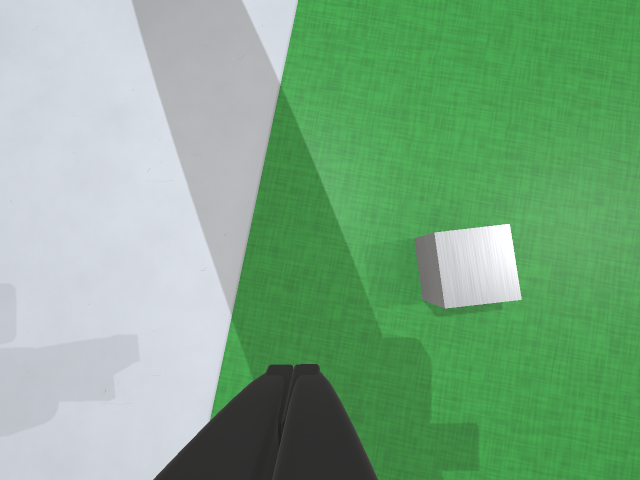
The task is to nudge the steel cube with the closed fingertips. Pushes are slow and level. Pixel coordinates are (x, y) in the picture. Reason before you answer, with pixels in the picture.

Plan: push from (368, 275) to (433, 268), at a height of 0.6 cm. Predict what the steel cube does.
Center of mass: (462, 265)
The line of the push goes through the center of mass.
That leaves almost no lever to turn it.
Answer: It slides along with almost no turn.
